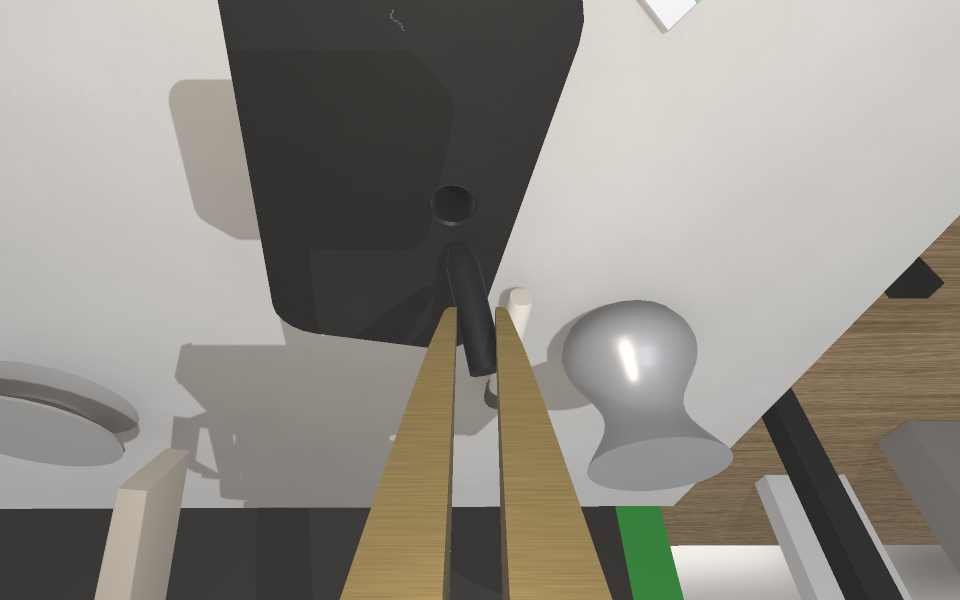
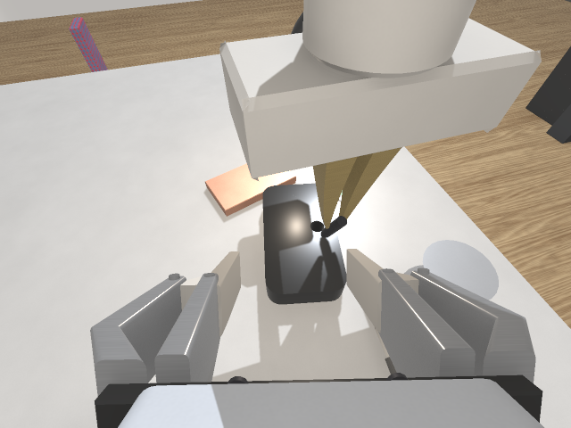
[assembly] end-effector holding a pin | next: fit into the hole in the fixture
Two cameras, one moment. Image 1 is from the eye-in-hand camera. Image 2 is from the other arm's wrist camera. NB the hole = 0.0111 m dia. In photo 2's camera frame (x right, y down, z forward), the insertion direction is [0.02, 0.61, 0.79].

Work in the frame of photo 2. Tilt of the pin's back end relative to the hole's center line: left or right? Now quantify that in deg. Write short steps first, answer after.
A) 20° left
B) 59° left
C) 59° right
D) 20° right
Leading end at (323, 234)
30 mm back along its center line: (340, 222)
If it were straight, that would be at (327, 212)
The difference has a component of 13.8 px right
At about 1.32 px/mm, that's 13.8 / 1.32 = 10.5 mm
Its back end leans asin(10.5 / 30) = 20° that way, so its leading end points left
Answer: D

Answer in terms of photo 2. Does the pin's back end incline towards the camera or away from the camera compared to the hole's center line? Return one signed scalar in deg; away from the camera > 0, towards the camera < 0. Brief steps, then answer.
Leading end at (323, 234)
30 mm back along its center line: (340, 222)
If it were straight, that would be at (327, 212)
The difference has a component of 5.6 px towards the camera
At about 1.01 px/mm, that's 5.6 / 1.01 = 5.5 mm
Its back end leans asin(5.5 / 30) = 11° that way, so its leading end points away from the camera
Answer: -11

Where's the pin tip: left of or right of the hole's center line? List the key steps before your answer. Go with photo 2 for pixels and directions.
Leading end at (323, 234), hole at (317, 226)
Gap along the axis ≈ 2.7 mm
Pushed straight in, it lands at (323, 236)
Its miss has a component of 7.6 px right
Scale that way ≈ 1.15 px/mm
Offset = 7.6 / 1.15 = 6.6 mm
Answer: right

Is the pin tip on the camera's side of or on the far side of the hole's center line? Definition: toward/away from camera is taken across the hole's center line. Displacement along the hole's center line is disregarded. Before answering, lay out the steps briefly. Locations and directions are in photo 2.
Photo 2: leading end at (323, 234), hole at (317, 226)
Photo 1: leading end at (458, 248), hole at (452, 206)
Let g be the gap along the axis, d the offset away from photo 2's camera, and s the offset to the right in photo 2
s ≈ 6.6 mm
In photo 2 it looks -6.3 mm out along the axis: 0.59 g + 0.8 d - 0.02 s = -6.3
In photo 1 it looks 10.8 mm out along the axis: 0.6 g - 0.73 d + 0.32 s = 10.8
Solving: g = 2.7 mm, d = -9.7 mm
Answer: camera's side
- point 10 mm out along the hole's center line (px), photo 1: (451, 232)
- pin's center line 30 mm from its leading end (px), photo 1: (484, 357)
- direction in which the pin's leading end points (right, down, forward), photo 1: [-0.22, -0.91, 0.37]
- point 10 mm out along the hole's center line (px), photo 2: (318, 219)
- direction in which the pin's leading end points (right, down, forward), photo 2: [-0.28, 0.36, 0.89]
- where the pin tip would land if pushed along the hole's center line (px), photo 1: (458, 241)
